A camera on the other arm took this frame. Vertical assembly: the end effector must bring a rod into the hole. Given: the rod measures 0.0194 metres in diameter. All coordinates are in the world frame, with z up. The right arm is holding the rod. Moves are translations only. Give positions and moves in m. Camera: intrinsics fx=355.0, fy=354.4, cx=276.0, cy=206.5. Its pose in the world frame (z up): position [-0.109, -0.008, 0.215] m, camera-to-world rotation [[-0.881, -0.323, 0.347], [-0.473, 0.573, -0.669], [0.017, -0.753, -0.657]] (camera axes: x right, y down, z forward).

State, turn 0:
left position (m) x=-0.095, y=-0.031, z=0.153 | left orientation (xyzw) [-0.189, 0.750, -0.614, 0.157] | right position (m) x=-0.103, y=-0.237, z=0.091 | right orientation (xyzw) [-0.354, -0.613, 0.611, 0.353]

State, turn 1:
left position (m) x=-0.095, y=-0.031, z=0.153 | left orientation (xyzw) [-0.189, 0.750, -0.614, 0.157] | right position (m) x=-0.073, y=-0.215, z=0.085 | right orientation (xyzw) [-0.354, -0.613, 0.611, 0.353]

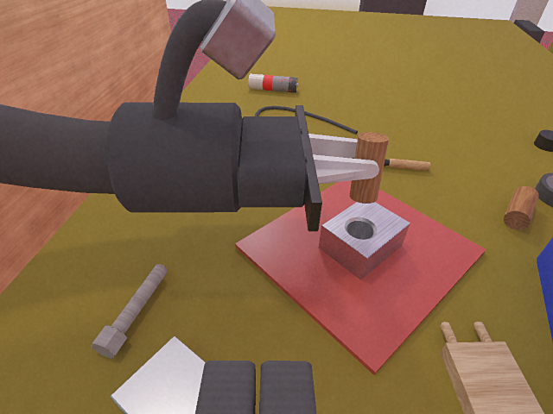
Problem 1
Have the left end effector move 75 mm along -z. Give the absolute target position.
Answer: x=-0.095, y=-0.031, z=0.078
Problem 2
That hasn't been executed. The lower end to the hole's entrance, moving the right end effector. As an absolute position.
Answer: x=-0.077, y=-0.213, z=0.058
